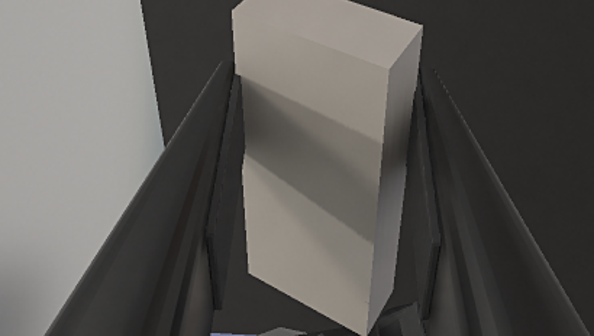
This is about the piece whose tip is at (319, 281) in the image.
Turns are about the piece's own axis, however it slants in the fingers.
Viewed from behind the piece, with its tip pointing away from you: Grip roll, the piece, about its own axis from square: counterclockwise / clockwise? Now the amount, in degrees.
Clockwise, 29°
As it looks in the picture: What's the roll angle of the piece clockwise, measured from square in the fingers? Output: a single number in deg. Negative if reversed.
29
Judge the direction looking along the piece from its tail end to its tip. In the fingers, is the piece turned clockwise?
Yes
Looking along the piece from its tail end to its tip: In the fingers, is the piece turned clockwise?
Yes
